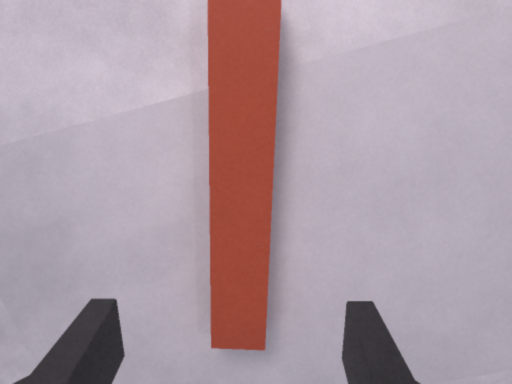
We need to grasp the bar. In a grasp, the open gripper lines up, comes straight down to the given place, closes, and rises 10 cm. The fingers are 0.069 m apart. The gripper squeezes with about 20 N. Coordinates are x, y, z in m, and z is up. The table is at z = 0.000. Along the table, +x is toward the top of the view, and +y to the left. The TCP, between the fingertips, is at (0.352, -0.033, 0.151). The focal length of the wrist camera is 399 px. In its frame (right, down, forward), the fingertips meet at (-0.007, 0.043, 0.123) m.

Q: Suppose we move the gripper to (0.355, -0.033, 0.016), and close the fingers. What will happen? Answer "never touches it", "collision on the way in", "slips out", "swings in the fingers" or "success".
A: success

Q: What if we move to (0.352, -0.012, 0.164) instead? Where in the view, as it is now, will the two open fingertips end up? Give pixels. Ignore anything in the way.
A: (33, 356) and (278, 360)

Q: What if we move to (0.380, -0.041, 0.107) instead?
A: (172, 196) and (350, 197)

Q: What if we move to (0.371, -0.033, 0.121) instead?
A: (142, 232) and (332, 233)
